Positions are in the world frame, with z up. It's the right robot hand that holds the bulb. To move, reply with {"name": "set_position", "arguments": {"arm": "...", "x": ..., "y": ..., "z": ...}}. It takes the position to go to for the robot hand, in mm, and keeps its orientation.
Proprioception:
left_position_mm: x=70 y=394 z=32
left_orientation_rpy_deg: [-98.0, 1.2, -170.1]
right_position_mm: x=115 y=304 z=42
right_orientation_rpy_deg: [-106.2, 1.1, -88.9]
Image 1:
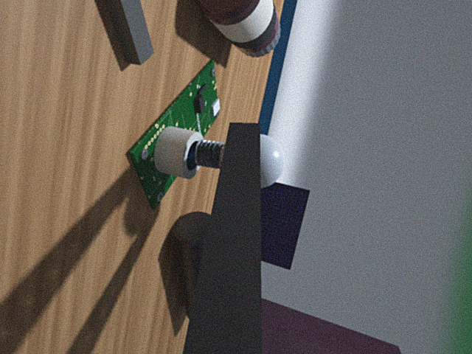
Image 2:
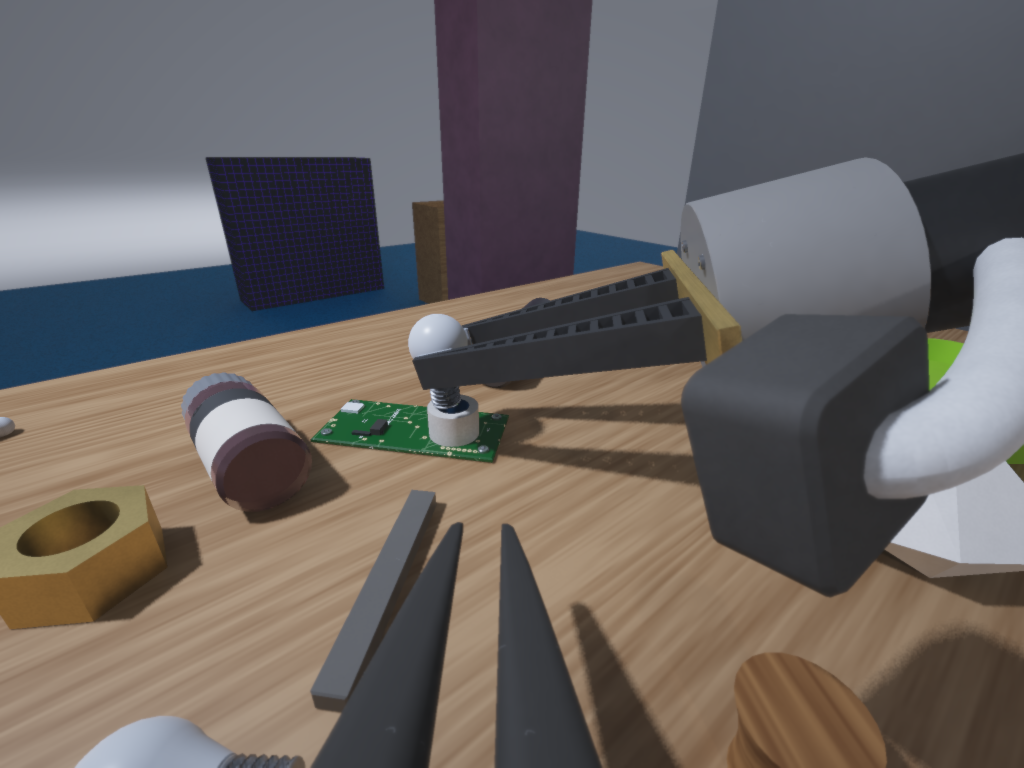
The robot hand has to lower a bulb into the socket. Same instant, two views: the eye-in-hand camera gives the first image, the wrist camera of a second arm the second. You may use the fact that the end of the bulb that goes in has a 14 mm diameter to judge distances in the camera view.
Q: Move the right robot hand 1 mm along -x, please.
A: {"name": "set_position", "arguments": {"arm": "right", "x": 114, "y": 304, "z": 42}}

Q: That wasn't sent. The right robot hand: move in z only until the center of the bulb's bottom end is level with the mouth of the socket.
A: {"name": "set_position", "arguments": {"arm": "right", "x": 115, "y": 304, "z": 40}}
